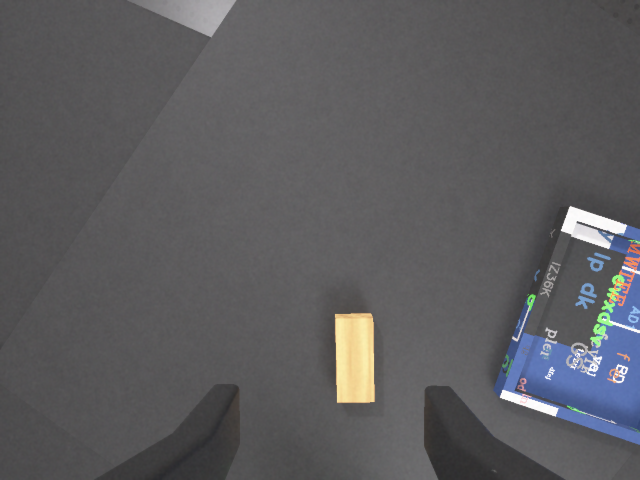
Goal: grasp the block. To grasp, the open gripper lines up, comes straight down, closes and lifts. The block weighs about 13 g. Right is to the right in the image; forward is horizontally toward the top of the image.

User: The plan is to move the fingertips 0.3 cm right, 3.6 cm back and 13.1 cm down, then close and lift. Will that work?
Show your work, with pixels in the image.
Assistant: Open fingertips: (291, 370) and (380, 370)
Their height above the table: 1.6 cm
Way in: clear.
Between the pads: nothing. They close 0.2 cm short of it.
Answer: No
